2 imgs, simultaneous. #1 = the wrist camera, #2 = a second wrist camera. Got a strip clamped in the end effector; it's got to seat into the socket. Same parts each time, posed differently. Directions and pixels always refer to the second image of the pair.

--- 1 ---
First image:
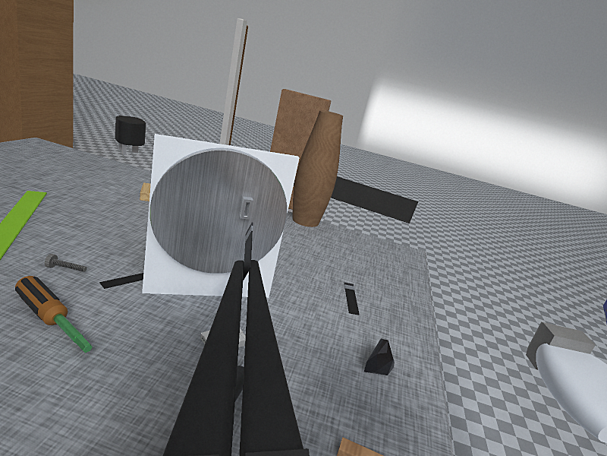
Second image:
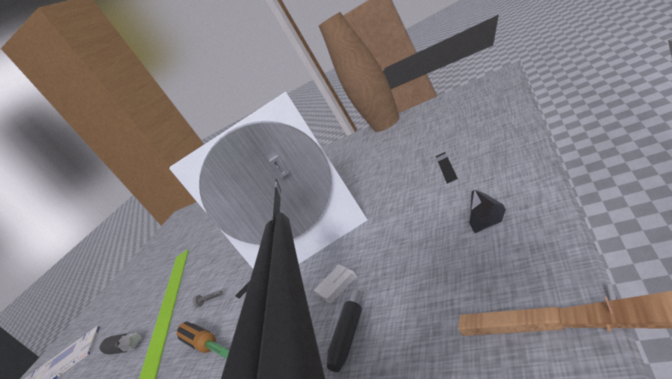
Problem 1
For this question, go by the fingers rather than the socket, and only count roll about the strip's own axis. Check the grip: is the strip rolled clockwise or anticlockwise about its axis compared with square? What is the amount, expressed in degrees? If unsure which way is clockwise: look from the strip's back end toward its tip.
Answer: Clockwise, 26 deg

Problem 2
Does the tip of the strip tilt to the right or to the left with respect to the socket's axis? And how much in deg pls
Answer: Right, 6 deg

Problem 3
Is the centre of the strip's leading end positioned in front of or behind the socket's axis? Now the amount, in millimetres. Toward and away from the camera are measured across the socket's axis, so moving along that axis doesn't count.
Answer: Behind, 1 mm
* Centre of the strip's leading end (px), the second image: (278, 184)
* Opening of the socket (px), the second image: (279, 167)
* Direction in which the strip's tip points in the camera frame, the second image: [-0.09, -0.47, 0.88]

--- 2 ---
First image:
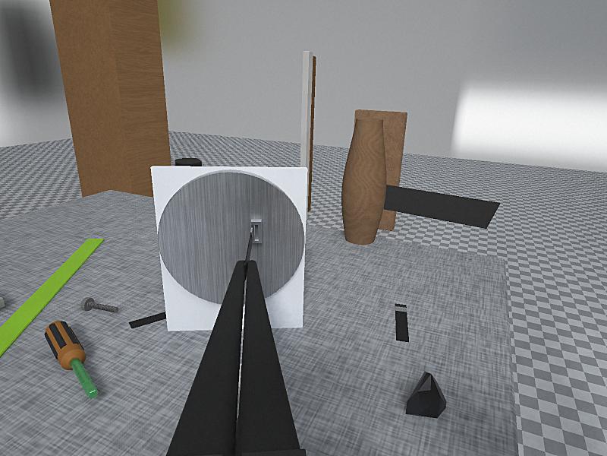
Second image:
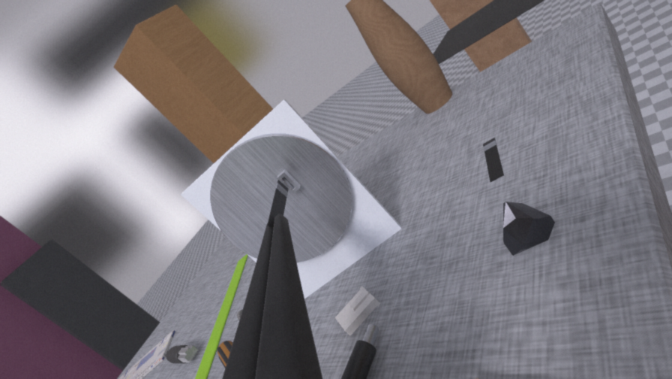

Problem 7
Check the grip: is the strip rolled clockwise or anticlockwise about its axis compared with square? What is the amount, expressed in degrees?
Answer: Anticlockwise, 1 deg

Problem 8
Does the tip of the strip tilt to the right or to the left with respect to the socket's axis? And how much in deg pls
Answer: Left, 3 deg
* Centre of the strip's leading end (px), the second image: (283, 184)
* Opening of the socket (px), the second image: (288, 183)
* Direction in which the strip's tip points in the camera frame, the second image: [-0.01, -0.47, 0.88]

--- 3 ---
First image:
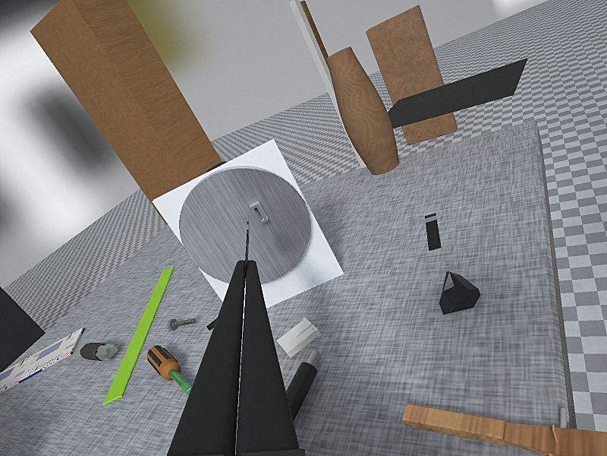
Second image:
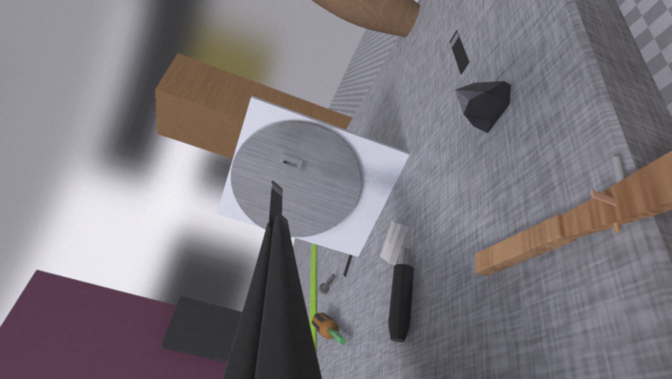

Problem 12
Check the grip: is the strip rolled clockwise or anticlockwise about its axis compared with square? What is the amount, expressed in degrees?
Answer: Anticlockwise, 2 deg

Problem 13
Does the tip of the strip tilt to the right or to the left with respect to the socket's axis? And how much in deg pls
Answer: Left, 5 deg

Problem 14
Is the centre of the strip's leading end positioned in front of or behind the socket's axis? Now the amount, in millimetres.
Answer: Behind, 2 mm
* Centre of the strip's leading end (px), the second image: (277, 184)
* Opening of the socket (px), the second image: (290, 164)
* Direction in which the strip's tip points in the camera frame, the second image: [-0.10, -0.48, 0.87]

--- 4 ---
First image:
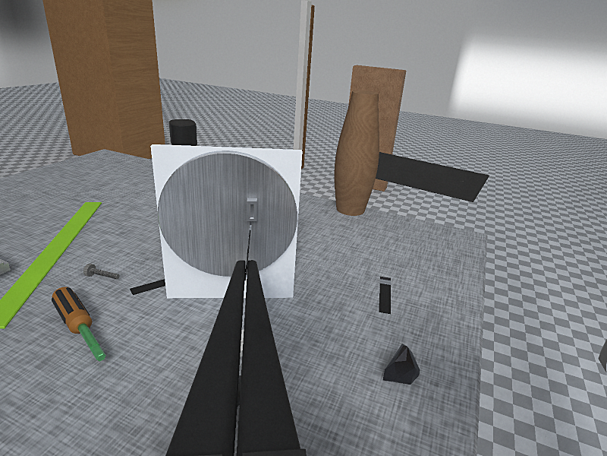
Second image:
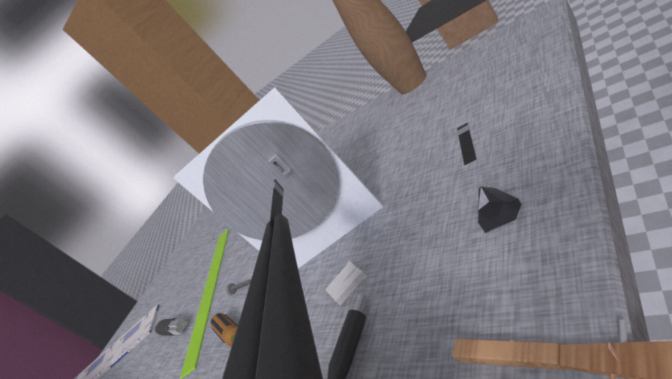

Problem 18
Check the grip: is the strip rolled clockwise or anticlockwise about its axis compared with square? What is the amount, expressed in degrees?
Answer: Clockwise, 8 deg

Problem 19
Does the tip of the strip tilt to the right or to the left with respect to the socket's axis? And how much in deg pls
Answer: 0 deg

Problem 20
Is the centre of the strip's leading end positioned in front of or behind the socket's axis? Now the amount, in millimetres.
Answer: Behind, 2 mm
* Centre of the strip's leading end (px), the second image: (278, 184)
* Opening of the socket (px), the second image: (279, 167)
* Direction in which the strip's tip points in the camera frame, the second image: [-0.08, -0.48, 0.87]

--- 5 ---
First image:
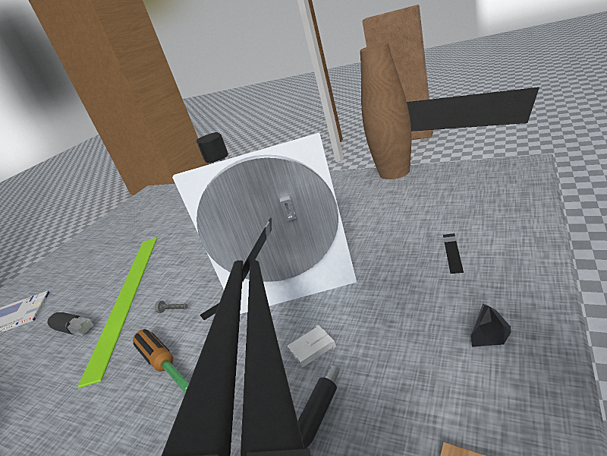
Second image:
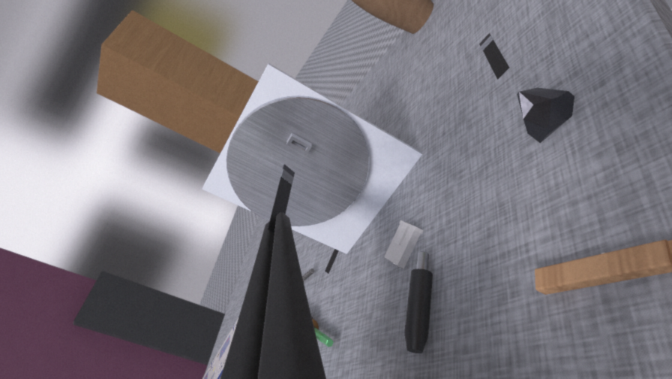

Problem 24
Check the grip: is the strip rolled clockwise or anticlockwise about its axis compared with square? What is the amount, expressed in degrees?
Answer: Anticlockwise, 1 deg

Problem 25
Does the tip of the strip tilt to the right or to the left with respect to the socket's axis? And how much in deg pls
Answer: Right, 9 deg

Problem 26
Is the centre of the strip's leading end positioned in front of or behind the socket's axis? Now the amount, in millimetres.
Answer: Behind, 9 mm
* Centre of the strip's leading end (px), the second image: (289, 168)
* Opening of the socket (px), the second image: (299, 145)
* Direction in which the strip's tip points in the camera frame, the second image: [0.08, -0.71, 0.70]
